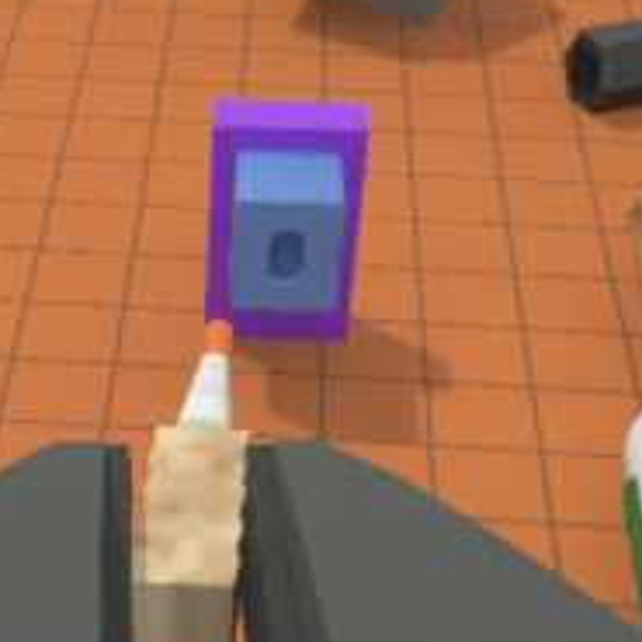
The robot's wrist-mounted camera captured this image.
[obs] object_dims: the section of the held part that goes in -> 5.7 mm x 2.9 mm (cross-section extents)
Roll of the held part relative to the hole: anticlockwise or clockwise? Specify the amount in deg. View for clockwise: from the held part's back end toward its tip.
anticlockwise, 1°

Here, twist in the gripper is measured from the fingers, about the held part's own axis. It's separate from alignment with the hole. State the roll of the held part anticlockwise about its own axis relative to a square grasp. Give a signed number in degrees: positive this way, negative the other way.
0

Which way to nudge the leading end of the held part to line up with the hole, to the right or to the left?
right

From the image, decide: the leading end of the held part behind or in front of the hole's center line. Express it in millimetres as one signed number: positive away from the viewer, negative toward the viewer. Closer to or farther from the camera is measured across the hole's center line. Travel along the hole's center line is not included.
-1.5

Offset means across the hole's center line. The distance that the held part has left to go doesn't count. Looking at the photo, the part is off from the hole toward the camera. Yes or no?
Yes

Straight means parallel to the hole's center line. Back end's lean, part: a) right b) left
b

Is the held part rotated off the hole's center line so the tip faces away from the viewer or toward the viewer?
away

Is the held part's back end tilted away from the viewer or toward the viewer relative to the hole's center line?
toward

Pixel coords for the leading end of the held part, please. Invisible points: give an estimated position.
(218, 343)

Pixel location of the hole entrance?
(286, 257)

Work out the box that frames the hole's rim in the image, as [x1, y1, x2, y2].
[269, 232, 304, 281]

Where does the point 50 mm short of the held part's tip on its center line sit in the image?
(183, 613)

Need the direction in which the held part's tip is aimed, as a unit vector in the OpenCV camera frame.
[0.10, -0.53, 0.84]

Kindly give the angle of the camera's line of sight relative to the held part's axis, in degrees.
26°

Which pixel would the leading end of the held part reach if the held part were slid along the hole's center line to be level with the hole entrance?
(221, 247)
